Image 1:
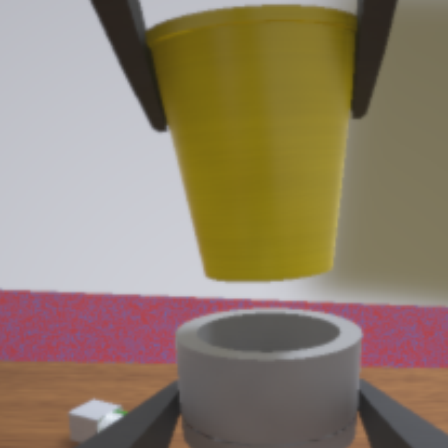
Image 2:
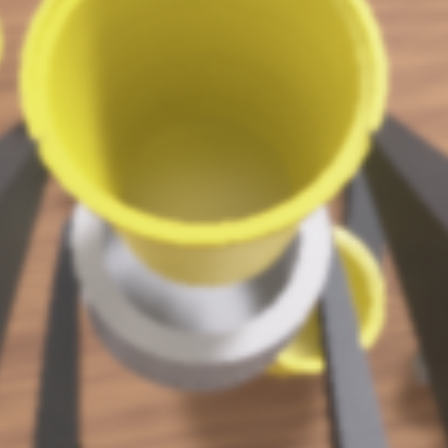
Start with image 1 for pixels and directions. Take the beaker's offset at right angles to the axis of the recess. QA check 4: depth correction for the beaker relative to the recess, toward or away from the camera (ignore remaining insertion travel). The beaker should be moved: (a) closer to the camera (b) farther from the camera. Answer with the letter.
a

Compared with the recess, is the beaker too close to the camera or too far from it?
Too far

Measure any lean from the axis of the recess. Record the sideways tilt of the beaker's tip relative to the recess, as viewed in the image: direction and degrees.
Right, 3°
